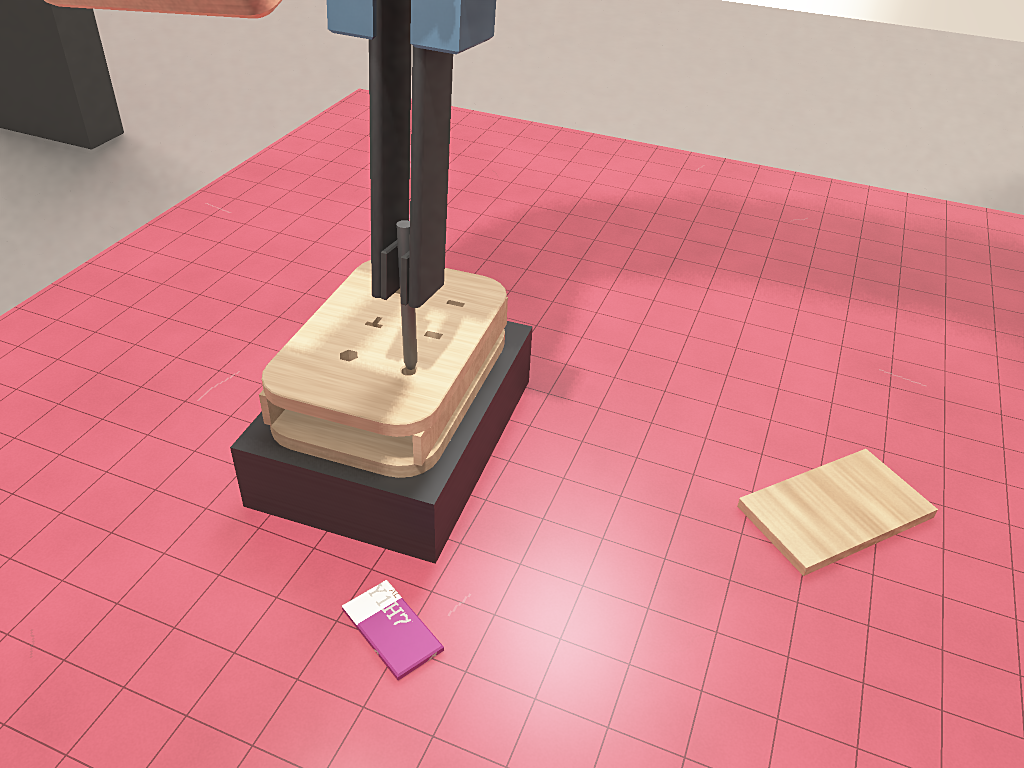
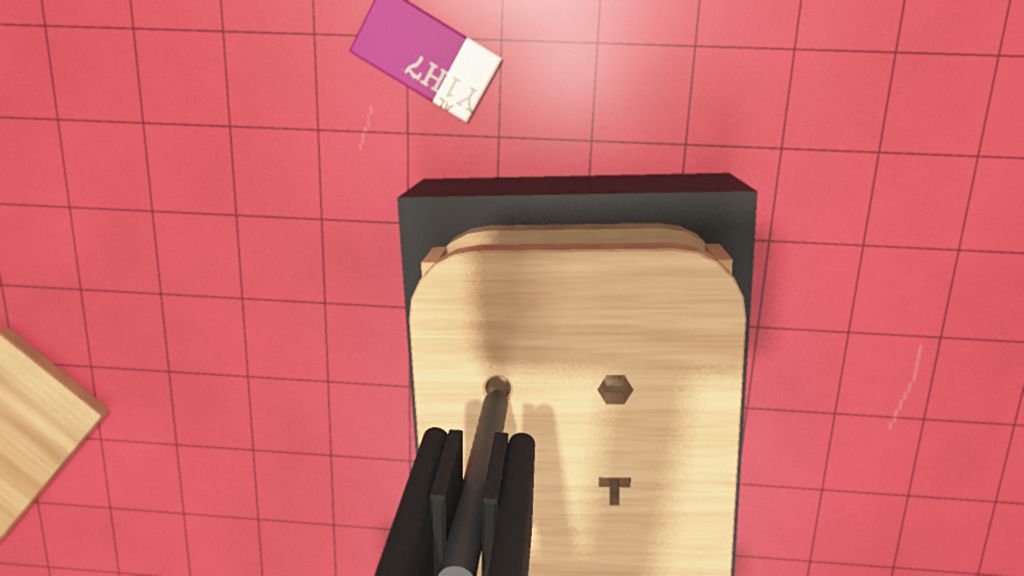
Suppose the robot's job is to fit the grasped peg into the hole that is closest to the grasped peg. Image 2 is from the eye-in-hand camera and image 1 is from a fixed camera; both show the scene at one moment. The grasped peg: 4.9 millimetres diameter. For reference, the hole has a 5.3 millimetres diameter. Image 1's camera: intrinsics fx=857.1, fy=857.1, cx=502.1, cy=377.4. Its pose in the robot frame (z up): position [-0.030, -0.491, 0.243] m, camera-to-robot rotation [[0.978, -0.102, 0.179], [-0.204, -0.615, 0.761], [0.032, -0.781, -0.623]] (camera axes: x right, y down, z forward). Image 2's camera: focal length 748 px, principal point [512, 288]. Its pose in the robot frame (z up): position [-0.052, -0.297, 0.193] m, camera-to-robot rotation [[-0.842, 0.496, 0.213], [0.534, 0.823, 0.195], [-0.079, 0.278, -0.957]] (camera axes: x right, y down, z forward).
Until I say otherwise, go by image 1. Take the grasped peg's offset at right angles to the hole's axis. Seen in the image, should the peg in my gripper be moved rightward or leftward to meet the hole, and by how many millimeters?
Leftward, 1 mm
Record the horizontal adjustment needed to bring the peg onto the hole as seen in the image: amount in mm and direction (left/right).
1 mm left
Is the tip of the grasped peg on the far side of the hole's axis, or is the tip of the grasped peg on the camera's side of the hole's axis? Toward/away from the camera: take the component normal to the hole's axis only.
far side
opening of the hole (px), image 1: [408, 370]
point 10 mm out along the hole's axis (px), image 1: [407, 347]
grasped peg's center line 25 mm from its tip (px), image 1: [408, 308]
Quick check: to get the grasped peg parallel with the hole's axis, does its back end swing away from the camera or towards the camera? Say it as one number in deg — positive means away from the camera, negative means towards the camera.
0
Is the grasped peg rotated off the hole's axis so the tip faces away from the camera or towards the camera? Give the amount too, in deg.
0°
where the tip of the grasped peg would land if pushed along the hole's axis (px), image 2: [497, 396]
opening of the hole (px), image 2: [497, 389]
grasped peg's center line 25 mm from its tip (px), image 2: [483, 459]
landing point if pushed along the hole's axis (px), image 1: [410, 367]
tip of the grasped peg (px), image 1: [410, 367]
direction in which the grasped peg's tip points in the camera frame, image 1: [-0.03, 0.79, 0.62]
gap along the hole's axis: 0 mm
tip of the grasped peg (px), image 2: [497, 396]
